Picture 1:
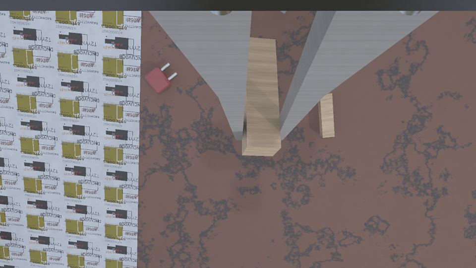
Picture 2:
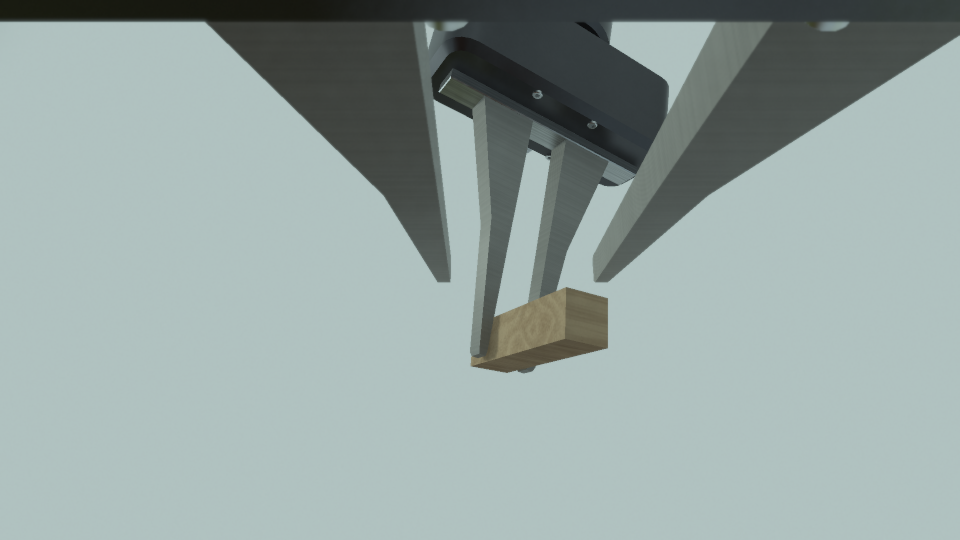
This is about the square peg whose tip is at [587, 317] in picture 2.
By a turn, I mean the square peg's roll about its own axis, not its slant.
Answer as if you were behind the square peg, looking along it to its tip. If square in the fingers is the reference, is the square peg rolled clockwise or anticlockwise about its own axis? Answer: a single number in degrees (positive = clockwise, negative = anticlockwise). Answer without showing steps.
7.1
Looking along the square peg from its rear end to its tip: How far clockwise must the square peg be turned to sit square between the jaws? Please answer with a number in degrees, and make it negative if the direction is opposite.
-7.1
